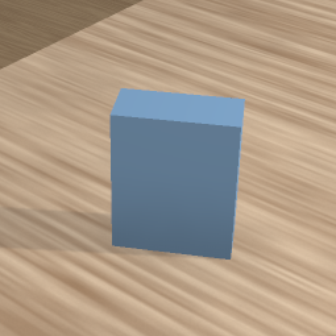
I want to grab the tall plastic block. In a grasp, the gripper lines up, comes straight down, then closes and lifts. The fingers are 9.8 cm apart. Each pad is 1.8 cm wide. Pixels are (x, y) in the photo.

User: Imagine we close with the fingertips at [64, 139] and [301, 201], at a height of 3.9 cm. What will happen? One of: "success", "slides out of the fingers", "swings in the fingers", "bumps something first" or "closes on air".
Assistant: success
